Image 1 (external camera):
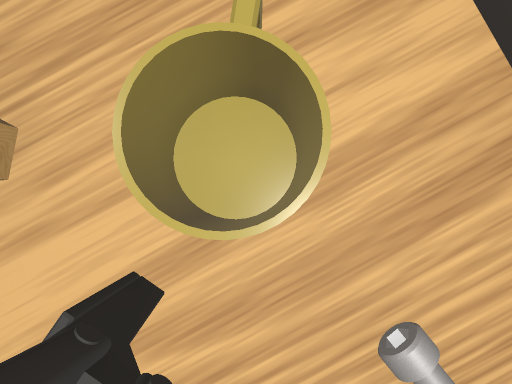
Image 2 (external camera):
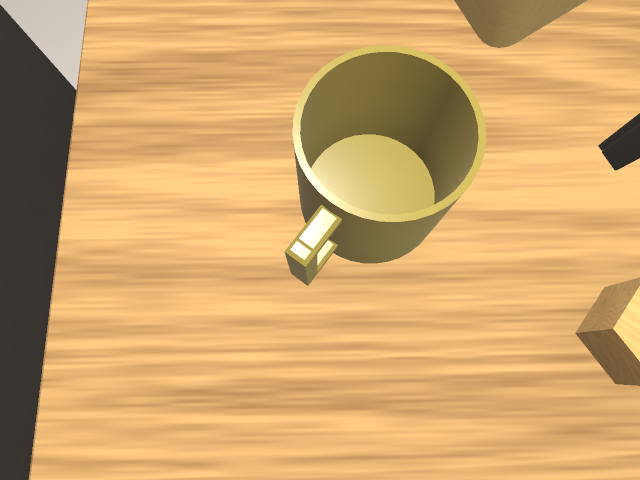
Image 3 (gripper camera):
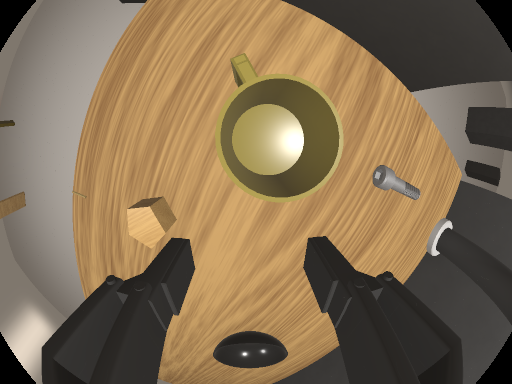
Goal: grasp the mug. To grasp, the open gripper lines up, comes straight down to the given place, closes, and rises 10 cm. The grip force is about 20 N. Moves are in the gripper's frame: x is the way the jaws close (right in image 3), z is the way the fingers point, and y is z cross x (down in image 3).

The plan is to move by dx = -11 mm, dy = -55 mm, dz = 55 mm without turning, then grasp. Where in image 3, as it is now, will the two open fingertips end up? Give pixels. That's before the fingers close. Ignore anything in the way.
(193, 150) and (276, 149)

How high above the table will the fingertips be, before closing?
68 mm

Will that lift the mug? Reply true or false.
true

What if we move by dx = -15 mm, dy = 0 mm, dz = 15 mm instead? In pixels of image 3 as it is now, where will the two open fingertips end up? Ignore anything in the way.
(178, 240) and (276, 241)

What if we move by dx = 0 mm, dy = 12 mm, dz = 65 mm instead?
(213, 224) and (283, 223)
